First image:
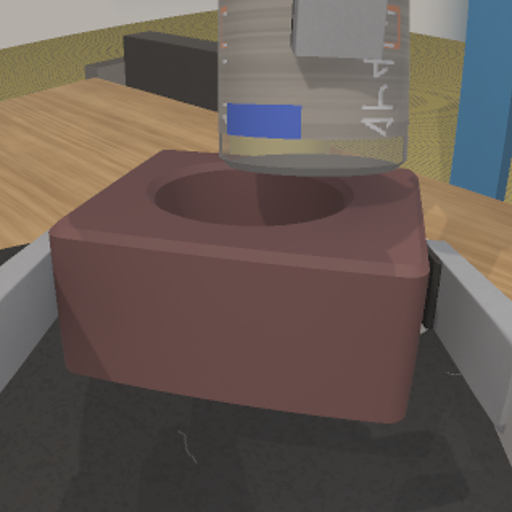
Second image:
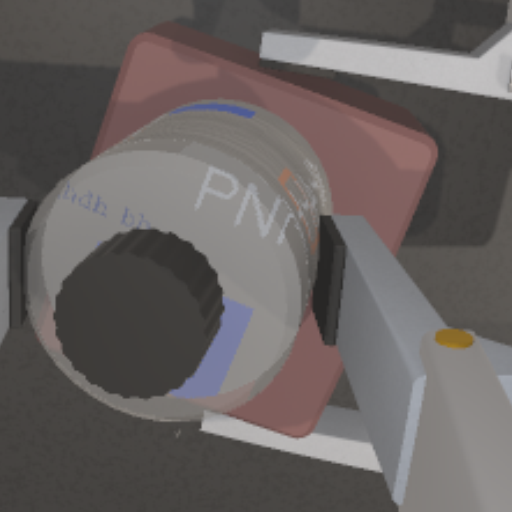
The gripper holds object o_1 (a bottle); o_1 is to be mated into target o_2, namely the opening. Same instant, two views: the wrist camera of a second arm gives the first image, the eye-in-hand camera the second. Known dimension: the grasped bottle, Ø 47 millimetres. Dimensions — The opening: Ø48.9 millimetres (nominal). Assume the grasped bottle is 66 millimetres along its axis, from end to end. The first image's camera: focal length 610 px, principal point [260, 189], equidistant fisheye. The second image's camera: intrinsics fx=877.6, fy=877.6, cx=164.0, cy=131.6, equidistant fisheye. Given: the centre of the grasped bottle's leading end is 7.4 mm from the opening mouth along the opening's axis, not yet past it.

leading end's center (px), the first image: [312, 163]
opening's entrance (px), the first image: [250, 188]
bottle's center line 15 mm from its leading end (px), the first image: [313, 103]
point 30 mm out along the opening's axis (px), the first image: [252, 70]
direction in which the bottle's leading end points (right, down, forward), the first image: [0.00, 0.99, 0.17]
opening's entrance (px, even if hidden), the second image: [210, 260]
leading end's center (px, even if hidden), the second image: [224, 205]
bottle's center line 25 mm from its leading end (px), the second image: [196, 241]
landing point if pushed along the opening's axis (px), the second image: [226, 196]
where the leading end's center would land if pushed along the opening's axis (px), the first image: [311, 191]
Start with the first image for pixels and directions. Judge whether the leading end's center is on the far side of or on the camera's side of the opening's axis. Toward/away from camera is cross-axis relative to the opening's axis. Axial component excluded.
camera's side
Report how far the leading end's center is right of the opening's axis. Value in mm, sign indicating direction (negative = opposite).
15.6
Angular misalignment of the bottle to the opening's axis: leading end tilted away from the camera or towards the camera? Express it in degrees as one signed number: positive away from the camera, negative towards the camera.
-8
